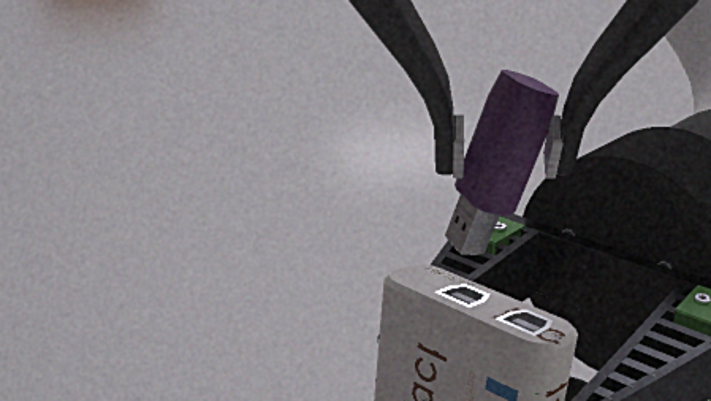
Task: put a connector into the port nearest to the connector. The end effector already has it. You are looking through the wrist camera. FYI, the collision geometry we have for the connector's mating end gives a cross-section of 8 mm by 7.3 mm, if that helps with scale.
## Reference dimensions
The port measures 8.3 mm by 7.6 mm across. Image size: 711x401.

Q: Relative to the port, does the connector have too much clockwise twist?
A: Yes.

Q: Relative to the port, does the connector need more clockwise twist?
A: No.

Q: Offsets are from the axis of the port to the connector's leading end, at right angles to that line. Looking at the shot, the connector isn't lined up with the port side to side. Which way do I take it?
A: Right

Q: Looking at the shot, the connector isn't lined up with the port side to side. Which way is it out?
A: Left

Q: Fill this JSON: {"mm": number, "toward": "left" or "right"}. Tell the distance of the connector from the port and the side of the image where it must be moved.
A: {"mm": 1.3, "toward": "right"}

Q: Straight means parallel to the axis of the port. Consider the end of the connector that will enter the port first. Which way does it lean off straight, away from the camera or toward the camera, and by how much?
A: Away from the camera, 3.8°

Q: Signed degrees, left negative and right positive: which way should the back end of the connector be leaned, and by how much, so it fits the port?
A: -13.3°

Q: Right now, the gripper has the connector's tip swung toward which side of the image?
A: Left

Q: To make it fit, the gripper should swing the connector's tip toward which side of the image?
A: Right
